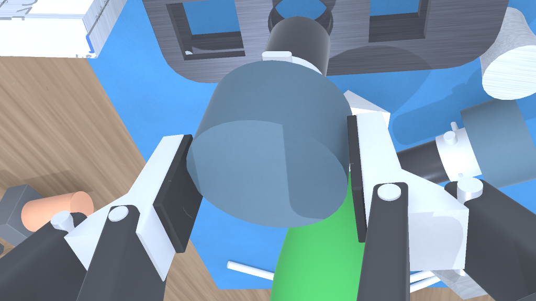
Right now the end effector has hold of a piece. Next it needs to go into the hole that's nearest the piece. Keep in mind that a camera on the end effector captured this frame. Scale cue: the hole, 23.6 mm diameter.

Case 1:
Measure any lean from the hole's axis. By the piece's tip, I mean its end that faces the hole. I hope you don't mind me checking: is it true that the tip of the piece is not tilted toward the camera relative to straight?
Yes
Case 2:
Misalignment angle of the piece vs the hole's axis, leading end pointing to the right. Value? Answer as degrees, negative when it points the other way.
+7
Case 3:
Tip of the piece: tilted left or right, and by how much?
Right by 7°
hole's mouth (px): x=300, y=24
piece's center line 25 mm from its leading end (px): x=289, y=84
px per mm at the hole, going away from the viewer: 2.2
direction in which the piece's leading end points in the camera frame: [0.19, -0.72, 0.67]
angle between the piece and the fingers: 11°
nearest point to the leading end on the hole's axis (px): x=299, y=43
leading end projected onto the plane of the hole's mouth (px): x=300, y=24
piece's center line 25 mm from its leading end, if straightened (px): x=298, y=86
